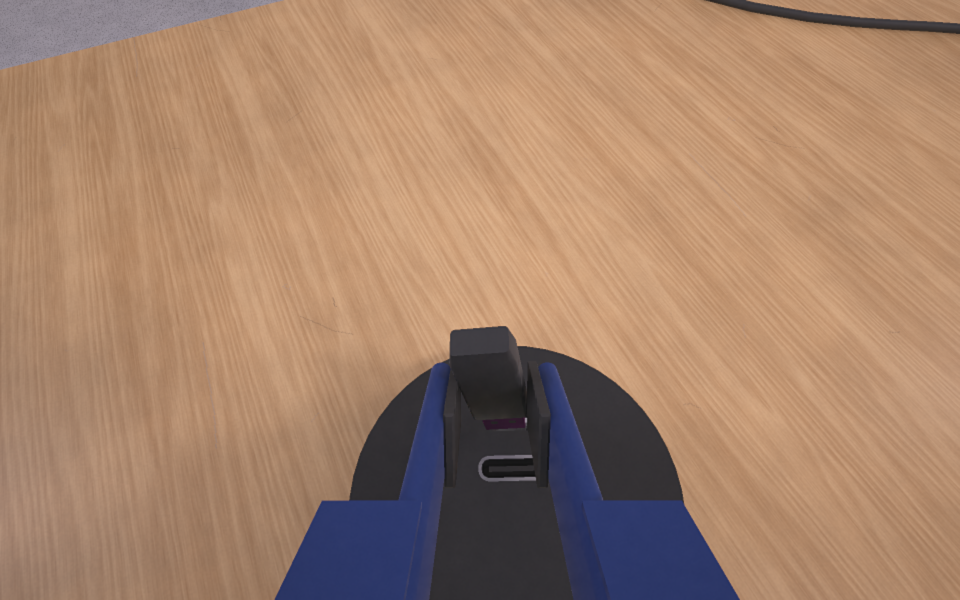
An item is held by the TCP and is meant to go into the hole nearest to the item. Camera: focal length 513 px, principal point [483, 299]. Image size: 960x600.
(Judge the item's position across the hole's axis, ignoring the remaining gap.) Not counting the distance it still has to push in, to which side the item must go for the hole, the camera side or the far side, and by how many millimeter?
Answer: To the far side, 2.3 mm.
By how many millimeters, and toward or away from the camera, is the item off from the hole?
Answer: 2.3 mm toward the camera.
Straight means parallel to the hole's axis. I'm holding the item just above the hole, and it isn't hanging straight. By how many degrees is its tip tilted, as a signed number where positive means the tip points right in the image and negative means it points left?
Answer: 9°
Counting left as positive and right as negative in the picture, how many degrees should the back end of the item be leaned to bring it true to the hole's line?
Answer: -9°
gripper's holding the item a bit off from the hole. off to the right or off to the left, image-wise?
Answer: to the left
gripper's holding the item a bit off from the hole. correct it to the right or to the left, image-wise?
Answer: to the right
